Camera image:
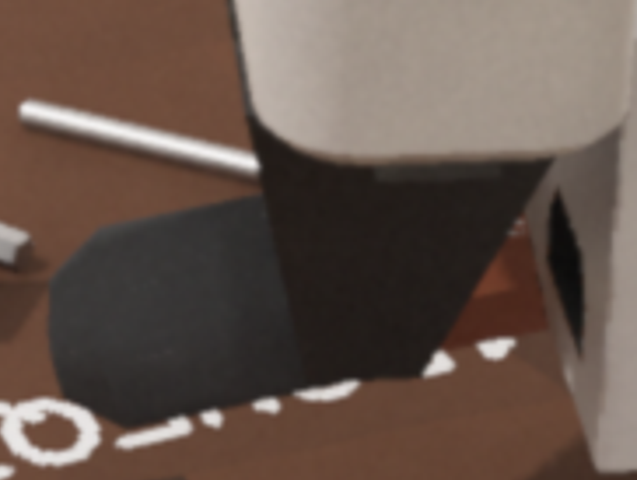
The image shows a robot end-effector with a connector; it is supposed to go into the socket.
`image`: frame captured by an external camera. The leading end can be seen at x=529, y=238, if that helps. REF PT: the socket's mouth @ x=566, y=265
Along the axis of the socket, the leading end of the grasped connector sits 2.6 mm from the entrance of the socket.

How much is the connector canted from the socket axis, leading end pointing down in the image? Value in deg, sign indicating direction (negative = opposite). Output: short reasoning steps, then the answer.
Leading end at x=529, y=238
50 mm back along its center line: x=73, y=335
If it were straight, that would be at x=60, y=257
The difference has a component of 78.7 px down in the image
At about 9.47 px/mm, that's 78.7 / 9.47 = 8.3 mm
Its back end leans asin(8.3 / 50) = 10° that way, so its leading end points up in the image
=> -10
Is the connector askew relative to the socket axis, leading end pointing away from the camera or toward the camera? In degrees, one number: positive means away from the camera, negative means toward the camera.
-9
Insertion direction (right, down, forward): [0.98, -0.03, 0.18]
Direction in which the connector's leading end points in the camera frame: [0.98, -0.20, 0.04]
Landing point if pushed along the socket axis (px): x=553, y=237
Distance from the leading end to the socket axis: 7.6 mm
